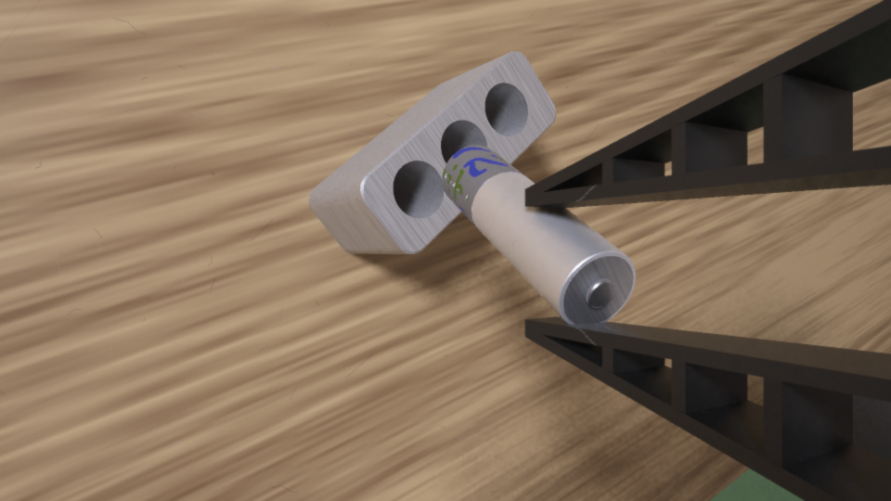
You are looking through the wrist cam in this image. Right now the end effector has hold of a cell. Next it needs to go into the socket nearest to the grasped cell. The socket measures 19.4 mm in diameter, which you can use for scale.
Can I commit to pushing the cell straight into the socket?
No. Tilt the cell's back end 26° toward the top of the picture and 12° to the far side, pivoting on its tip. Shift the cell 1.4 mm toward the bottom of the picture and 1.2 mm to the far side. Then guide it straight in.
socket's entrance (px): [419, 189]
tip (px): [471, 175]
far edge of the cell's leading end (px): [500, 172]
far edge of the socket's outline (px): [443, 184]
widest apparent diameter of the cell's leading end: 64 px
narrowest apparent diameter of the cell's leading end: 53 px
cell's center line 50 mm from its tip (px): [560, 257]
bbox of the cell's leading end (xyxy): [441, 144, 500, 204]
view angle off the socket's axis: 29°
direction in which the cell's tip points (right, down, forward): [-0.36, -0.46, 0.81]
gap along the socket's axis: 34.6 mm
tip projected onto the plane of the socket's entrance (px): [414, 185]
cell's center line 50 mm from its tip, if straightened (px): [596, 151]
